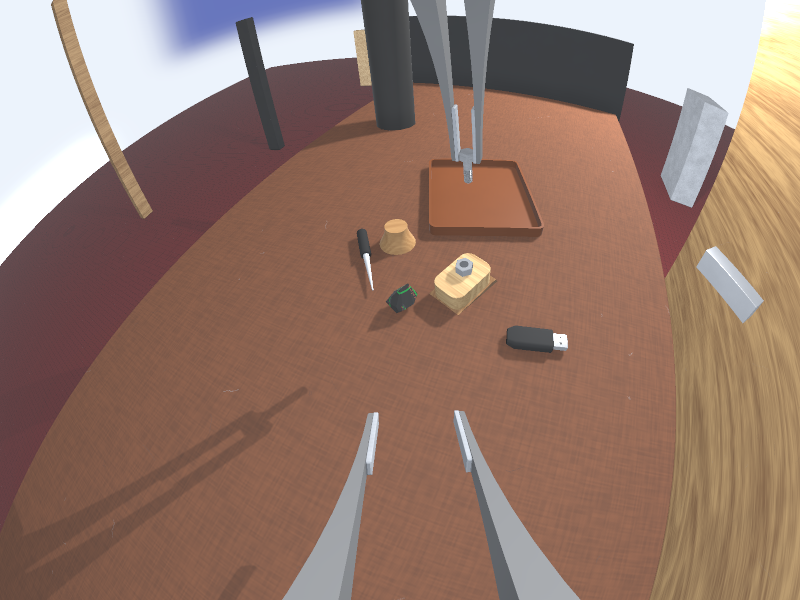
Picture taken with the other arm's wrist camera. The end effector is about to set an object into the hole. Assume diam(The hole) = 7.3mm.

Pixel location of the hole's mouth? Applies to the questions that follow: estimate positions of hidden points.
(464, 264)
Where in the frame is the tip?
(468, 181)
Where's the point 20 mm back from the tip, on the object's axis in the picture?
(467, 156)
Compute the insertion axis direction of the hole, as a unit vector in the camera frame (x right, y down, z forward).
[0.16, 0.59, 0.80]
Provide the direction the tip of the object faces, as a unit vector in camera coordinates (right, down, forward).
[0.16, 0.59, 0.80]
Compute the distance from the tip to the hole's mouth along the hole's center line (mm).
71 mm
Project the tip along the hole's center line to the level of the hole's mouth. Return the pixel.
(469, 251)
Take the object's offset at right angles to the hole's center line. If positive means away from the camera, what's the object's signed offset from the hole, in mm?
+13 mm
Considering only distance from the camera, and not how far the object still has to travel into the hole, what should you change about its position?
Move it closer to the camera
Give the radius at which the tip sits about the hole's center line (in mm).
14 mm
